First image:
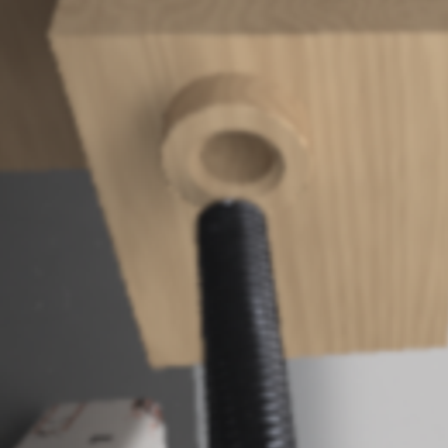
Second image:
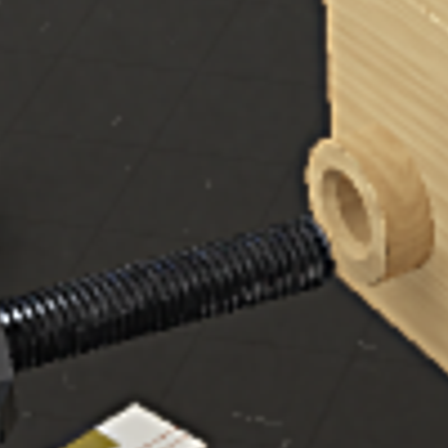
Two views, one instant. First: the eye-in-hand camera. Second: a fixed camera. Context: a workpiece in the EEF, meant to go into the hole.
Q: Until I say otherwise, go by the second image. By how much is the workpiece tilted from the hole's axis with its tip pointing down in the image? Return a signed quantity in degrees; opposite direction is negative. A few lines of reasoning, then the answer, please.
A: Tip at (316, 250)
50 mm back along its center line: (40, 327)
If it were straight, that would be at (41, 354)
The difference has a component of 25.1 px up in the image
At about 6.44 px/mm, that's 25.1 / 6.44 = 3.9 mm
Its back end leans asin(3.9 / 50) = 4° that way, so its tip points down in the image
=> 4

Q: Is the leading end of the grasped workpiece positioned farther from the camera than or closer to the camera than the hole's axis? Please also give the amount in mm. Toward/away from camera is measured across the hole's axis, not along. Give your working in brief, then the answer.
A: The second image: tip at (316, 250), hole at (345, 213)
The first image: tip at (230, 221), hole at (237, 166)
Let g be the gap along the axis, d the offset away from the second image's camera, and s the offset downward in the second image
s ≈ 3.9 mm
In the second image it looks 6.6 mm out along the axis: 0.91 g + 0.42 d = 6.6
In the first image it looks 9.3 mm out along the axis: 0.66 g - 0.53 d + 0.54 s = 9.3
Solving: g = 8.6 mm, d = -2.9 mm
=> Closer, 2.9 mm

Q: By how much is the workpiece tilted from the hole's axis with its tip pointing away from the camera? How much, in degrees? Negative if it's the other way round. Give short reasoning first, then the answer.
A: If it were straight, the workpiece would be seen about 66° from end-on
It's seen about 62° from end-on
Its back end leans 66 - 62 = 4° closer to the camera, so its tip points farther from the camera
=> 4
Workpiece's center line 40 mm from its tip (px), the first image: (249, 421)
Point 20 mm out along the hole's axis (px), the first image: (233, 251)
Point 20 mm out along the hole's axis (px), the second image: (240, 253)
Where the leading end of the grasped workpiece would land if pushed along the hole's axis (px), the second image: (361, 233)
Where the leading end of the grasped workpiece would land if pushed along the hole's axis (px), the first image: (232, 186)
